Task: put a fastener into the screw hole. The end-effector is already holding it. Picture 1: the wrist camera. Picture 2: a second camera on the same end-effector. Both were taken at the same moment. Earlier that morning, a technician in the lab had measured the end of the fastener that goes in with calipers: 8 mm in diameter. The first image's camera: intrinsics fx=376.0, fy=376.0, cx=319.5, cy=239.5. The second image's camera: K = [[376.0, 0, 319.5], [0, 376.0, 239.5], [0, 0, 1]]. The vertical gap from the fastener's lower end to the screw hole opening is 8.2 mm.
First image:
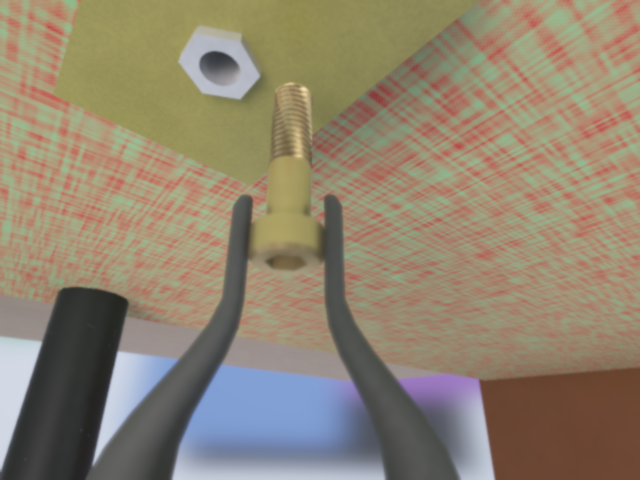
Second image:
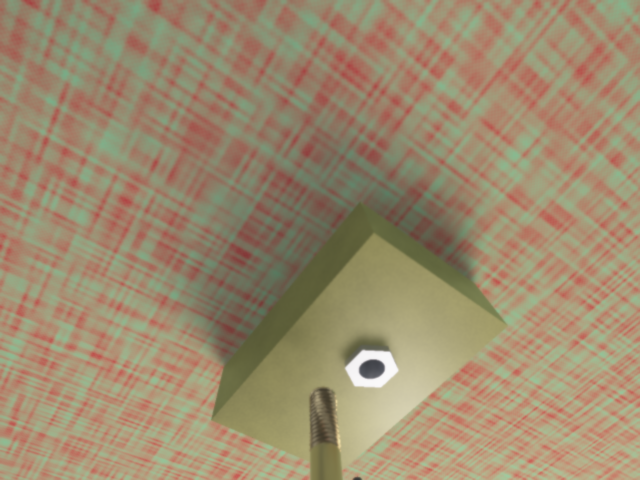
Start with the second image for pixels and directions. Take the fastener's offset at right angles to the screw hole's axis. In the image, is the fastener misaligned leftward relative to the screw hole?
Yes
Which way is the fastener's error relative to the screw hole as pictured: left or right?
Left
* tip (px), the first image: (293, 97)
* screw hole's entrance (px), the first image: (220, 69)
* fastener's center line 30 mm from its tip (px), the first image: (287, 226)
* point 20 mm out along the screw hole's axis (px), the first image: (205, 141)
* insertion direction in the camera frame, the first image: [0.02, -0.89, 0.45]
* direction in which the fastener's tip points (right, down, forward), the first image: [0.00, -0.90, 0.44]
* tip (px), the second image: (322, 395)
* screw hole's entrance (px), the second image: (371, 369)
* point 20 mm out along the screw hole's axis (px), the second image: (385, 424)
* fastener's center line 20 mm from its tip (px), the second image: (325, 460)
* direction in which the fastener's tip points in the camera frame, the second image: [-0.03, -0.43, 0.90]
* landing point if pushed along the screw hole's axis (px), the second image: (321, 374)
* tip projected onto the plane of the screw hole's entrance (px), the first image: (295, 69)
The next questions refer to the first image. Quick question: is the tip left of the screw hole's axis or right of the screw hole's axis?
right
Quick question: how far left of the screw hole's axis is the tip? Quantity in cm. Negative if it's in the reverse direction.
-1.56
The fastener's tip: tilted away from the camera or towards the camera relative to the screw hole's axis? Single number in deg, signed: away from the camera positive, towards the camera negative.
-0.4
